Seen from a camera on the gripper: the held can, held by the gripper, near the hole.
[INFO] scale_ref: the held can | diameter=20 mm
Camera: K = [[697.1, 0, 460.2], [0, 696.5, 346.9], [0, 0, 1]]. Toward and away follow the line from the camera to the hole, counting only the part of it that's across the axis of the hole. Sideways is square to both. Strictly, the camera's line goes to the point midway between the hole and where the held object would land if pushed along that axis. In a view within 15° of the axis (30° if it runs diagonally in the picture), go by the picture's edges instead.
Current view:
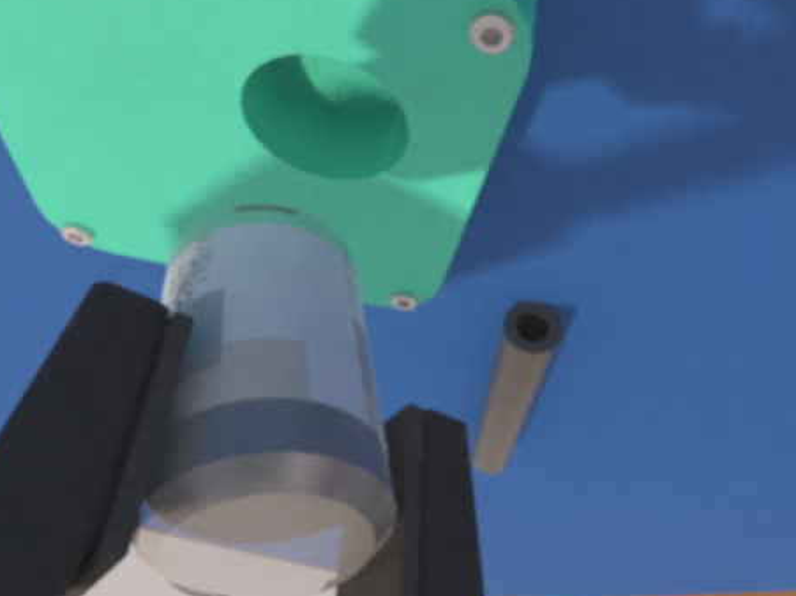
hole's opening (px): (325, 123)
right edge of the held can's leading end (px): (334, 282)
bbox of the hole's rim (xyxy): [240, 54, 409, 180]
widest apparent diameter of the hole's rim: 175 px
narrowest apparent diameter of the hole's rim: 117 px
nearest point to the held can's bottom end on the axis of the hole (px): (287, 277)
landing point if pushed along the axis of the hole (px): (306, 117)
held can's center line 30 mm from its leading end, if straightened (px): (192, 542)
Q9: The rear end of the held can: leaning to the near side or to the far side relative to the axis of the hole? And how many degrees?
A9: near side, 23°
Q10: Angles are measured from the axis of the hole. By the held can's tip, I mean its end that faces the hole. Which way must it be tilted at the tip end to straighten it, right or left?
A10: right
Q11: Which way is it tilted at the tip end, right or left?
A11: left
